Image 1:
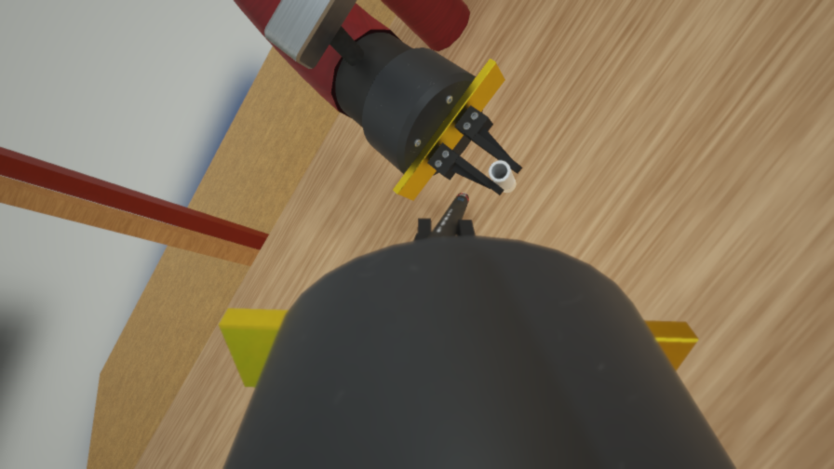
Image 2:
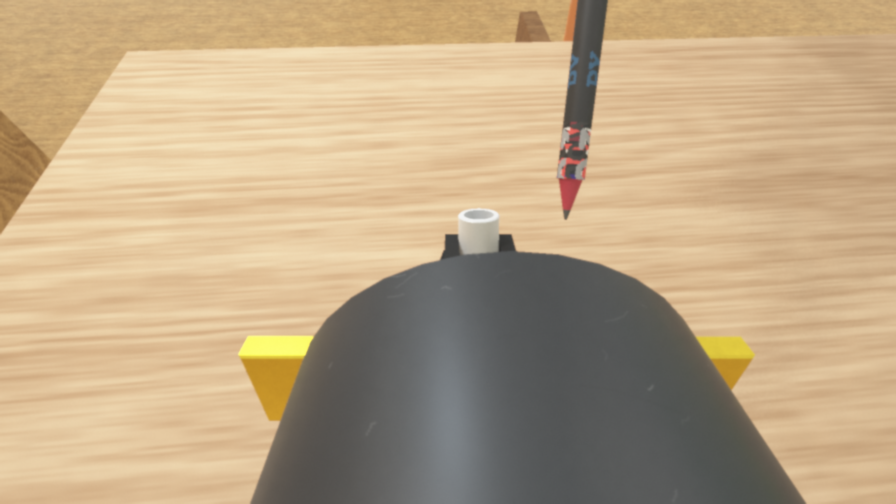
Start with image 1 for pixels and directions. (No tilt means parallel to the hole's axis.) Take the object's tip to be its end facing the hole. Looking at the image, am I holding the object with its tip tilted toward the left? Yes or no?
Yes
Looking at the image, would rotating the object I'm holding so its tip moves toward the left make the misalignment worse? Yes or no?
Yes
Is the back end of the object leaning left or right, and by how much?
Right, 7°
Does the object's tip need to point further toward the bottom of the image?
Yes
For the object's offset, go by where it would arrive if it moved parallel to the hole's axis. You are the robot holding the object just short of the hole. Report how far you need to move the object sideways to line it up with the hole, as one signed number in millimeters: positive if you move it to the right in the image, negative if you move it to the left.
+22 mm
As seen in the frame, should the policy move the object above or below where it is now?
Above
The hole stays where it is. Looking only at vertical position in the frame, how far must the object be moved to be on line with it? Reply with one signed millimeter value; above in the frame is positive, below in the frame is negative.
+15 mm
